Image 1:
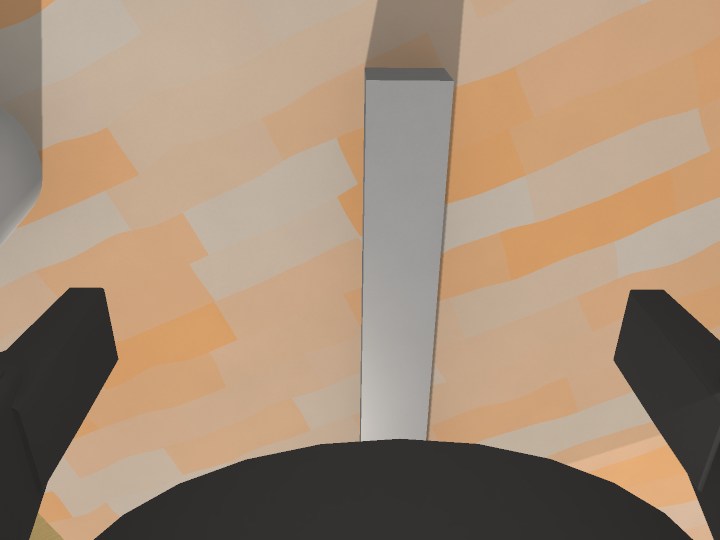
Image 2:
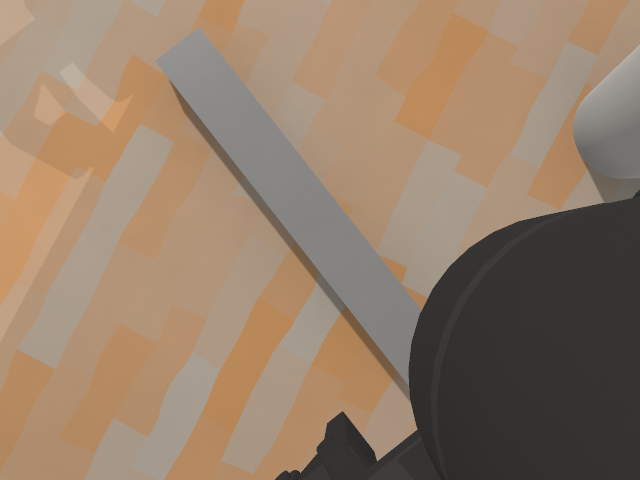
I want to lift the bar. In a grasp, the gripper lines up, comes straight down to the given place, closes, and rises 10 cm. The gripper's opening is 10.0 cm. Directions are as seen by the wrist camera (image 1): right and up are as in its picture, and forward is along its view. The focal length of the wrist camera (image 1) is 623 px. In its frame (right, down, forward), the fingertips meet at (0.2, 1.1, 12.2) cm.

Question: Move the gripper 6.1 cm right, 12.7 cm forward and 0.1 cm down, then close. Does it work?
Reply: No.

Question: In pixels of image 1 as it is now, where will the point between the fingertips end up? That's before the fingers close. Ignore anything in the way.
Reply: (517, 299)

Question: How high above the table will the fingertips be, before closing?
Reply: 1.1 cm

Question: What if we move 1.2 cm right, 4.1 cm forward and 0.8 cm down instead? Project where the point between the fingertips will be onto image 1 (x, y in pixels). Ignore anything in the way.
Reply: (412, 343)

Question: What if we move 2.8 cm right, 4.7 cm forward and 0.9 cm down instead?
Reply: (470, 343)

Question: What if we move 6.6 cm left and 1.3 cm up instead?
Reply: (32, 261)

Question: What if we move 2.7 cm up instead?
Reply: (368, 187)

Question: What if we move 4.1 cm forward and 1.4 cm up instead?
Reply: (366, 257)

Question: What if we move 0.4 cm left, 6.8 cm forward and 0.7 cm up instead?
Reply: (352, 281)

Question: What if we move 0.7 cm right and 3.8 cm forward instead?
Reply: (393, 312)

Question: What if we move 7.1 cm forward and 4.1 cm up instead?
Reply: (365, 174)
